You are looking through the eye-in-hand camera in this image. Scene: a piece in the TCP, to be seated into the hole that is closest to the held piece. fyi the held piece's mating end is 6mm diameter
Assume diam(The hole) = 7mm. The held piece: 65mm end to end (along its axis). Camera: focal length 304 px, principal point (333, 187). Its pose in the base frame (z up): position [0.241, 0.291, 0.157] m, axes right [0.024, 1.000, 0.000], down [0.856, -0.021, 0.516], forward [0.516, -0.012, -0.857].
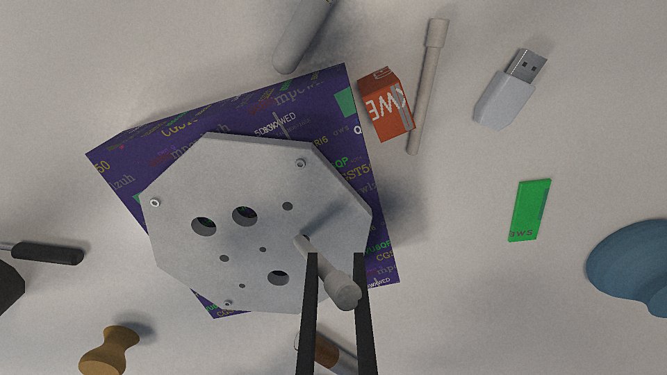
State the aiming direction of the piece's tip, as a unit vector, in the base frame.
[0.41, -0.33, -0.85]
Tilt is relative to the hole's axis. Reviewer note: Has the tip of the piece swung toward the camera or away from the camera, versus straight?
The tip has swung 29° away from the camera.
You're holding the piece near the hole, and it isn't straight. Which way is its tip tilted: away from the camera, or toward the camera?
away
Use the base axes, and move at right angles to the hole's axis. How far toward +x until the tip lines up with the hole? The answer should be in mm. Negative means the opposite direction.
2.2
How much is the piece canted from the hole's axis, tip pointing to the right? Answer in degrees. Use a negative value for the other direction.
-15
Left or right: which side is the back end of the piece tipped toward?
Right
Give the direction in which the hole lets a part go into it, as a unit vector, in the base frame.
[0.00, 0.00, -1.00]
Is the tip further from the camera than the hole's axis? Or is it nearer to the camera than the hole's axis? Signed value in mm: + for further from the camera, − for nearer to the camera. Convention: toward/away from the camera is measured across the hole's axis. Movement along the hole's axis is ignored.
-1.9
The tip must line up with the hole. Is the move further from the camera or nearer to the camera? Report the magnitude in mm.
further, 1.9 mm
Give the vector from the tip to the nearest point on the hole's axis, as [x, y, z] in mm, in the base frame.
[2.2, 1.5, 0.0]
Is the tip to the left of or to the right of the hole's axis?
left
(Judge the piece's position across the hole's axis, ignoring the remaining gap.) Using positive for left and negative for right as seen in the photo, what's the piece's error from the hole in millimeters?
+1.9 mm
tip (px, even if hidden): (299, 240)
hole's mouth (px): (302, 240)
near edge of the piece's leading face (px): (299, 235)
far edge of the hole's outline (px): (302, 245)
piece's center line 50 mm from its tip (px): (332, 278)
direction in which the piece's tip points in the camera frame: [-0.32, -0.08, 0.94]
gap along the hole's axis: 2.4 mm
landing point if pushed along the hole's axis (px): (299, 237)
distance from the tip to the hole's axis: 2.6 mm
